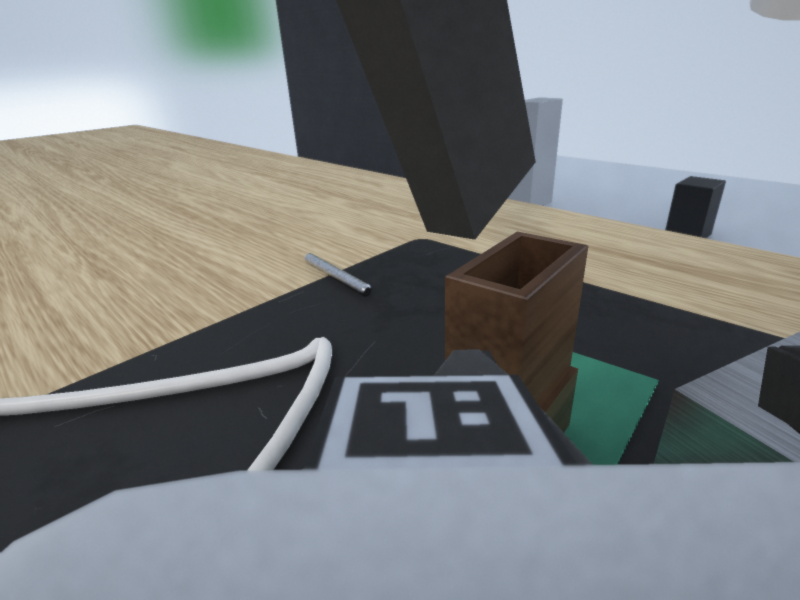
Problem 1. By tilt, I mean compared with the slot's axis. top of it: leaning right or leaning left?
left
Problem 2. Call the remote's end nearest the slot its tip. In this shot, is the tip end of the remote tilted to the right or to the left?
It's tilted to the right.
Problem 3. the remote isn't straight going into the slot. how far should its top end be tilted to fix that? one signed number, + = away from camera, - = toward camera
+18.8°
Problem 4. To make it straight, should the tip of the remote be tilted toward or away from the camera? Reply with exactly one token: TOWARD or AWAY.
TOWARD
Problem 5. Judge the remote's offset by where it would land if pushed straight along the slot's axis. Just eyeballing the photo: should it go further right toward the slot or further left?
It should go further right.
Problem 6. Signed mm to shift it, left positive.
-10.4 mm
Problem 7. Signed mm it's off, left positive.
10.4 mm
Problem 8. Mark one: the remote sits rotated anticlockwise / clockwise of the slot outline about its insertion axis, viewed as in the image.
clockwise
